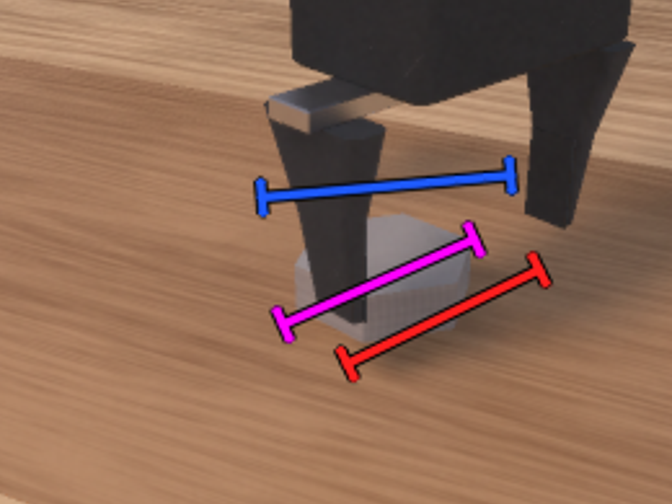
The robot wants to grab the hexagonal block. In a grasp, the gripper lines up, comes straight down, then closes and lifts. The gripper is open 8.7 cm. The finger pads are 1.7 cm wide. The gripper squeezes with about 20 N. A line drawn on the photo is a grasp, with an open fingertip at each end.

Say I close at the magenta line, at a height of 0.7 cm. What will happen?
It's held firmly, and lifts cleanly.
